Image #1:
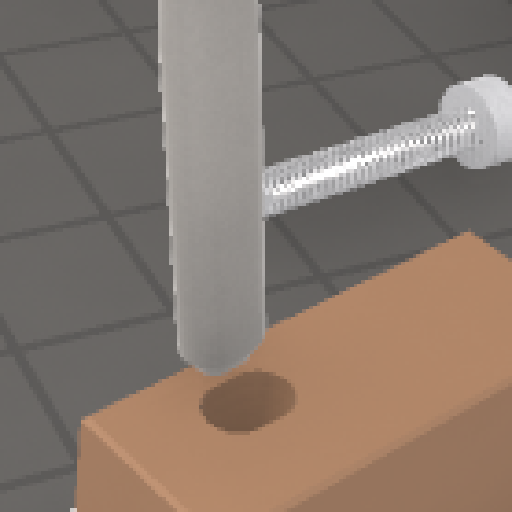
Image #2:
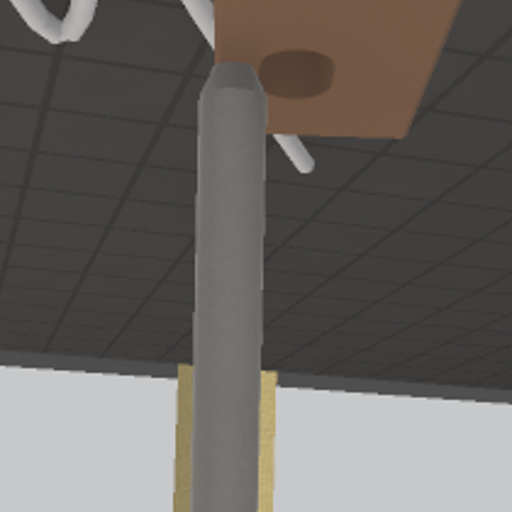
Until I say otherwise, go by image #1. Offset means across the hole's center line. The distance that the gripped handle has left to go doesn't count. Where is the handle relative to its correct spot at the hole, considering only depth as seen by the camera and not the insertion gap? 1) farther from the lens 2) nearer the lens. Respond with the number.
1
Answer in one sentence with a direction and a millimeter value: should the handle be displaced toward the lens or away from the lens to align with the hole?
It should be displaced 7.4 mm toward the lens.
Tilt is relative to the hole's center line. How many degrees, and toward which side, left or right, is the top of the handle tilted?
6 degrees, left
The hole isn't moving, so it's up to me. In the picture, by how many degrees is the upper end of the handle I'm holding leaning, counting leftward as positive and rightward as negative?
6°
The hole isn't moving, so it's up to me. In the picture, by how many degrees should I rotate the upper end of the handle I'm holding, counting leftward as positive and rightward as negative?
-6°
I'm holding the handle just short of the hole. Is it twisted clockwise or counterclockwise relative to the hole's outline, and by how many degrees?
Clockwise, 3 degrees.
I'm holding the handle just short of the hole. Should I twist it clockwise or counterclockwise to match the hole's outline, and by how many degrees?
Counterclockwise, 3 degrees.
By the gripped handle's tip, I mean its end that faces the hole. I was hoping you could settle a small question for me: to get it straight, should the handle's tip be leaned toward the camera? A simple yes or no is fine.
Yes
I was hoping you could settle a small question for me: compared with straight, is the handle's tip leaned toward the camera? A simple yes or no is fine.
No
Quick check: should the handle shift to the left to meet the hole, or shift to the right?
It should shift to the right.
